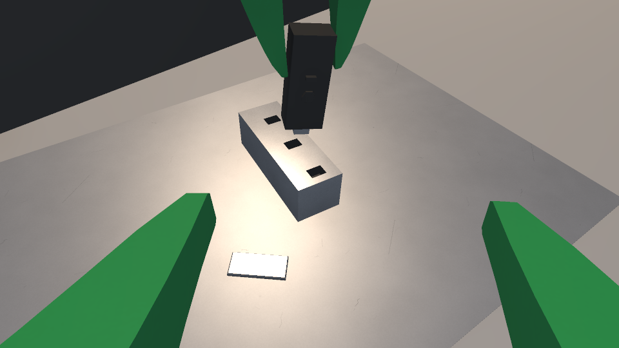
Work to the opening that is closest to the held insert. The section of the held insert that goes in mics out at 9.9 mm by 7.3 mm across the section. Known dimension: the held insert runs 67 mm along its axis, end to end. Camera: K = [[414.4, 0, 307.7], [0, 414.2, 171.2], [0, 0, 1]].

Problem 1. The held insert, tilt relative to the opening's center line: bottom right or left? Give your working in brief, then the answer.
Bottom at [300, 131]
50 mm back along its center line: [308, 59]
If it were straight, that would be at [301, 60]
The difference has a component of 7.6 px right
At about 1.77 px/mm, that's 7.6 / 1.77 = 4.3 mm
Its top leans asin(4.3 / 50) = 5° that way, so its bottom points left
Answer: Left
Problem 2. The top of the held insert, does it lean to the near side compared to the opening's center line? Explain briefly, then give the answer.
Bottom at [300, 131]
50 mm back along its center line: [308, 59]
If it were straight, that would be at [301, 60]
The difference has a component of 2.1 px to the far side
At about 0.88 px/mm, that's 2.1 / 0.88 = 2.4 mm
Its top leans asin(2.4 / 50) = 3° that way, so its bottom points to the near side
Answer: No
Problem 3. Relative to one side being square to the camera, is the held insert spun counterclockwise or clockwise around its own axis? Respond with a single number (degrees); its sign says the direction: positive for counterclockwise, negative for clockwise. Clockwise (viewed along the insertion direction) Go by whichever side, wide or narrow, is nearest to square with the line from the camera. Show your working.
Across its bottom, its midline runs from [293, 131] to [307, 130]
Square to the camera, that would run from [292, 130] to [307, 132]
So it's rolled about 15° counterclockwise
Answer: 15
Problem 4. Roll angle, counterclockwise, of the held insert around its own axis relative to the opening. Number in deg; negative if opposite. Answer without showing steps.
-18
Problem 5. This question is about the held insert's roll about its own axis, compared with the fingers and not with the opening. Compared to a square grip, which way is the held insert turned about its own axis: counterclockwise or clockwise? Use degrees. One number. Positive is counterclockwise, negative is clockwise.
0
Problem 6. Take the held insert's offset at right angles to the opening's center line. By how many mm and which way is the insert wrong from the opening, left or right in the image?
4.8 mm right
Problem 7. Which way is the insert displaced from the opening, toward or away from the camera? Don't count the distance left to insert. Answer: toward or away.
toward
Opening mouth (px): [292, 143]
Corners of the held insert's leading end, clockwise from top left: [292, 128], [306, 127], [308, 134], [294, 134]
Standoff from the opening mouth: 12.5 mm
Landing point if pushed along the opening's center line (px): [299, 146]
